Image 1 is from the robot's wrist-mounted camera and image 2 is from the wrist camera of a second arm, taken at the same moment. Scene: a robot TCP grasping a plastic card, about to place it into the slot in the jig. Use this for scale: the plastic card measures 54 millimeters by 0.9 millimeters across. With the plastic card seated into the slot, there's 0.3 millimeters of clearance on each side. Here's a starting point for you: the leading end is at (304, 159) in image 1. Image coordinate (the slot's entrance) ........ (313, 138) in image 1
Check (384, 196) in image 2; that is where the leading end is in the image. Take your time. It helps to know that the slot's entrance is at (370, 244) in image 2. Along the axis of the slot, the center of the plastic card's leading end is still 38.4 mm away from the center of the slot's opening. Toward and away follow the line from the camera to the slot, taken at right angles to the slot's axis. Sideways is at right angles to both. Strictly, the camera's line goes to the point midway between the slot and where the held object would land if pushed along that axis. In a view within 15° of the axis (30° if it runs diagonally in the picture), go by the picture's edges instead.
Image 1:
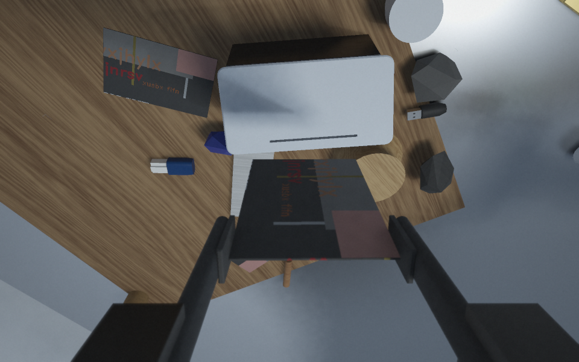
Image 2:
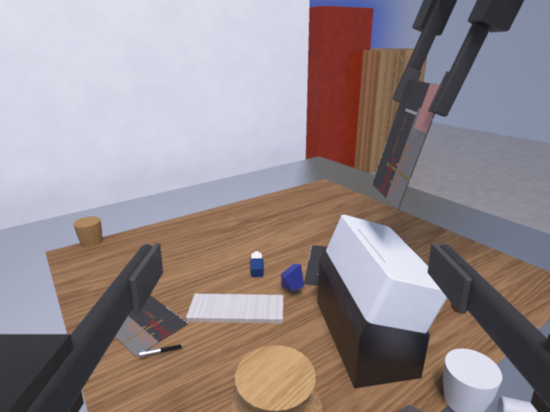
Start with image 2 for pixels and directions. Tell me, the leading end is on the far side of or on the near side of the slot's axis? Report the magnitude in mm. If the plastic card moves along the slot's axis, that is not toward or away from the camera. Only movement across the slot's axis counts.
5 mm to the far side
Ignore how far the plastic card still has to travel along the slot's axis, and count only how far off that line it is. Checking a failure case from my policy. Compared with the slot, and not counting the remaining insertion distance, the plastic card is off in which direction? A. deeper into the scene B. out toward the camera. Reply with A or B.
A
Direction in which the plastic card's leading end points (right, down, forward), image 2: [-0.23, 0.91, 0.36]
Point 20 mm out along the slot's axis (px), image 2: (381, 221)
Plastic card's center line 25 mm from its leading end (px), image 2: (395, 165)
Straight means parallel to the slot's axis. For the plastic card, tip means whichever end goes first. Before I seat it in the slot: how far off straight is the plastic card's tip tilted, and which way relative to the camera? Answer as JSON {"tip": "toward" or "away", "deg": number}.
{"tip": "away", "deg": 3.4}
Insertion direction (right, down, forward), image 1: [0.00, -0.31, 0.95]
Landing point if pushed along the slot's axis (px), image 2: (363, 239)
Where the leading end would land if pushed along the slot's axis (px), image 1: (302, 143)
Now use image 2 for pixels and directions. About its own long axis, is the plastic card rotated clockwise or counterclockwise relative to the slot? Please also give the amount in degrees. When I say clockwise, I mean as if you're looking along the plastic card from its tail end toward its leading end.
4.0 degrees clockwise
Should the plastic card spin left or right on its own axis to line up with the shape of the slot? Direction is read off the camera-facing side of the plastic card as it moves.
Right
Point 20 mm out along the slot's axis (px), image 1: (315, 145)
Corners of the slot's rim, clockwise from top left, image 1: (271, 140), (355, 134), (355, 136), (271, 142)
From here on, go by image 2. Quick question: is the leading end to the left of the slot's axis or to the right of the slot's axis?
Left
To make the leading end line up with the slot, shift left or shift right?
Right
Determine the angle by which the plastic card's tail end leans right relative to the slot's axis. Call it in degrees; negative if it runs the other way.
-5.2
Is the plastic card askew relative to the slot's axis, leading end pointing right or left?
Right
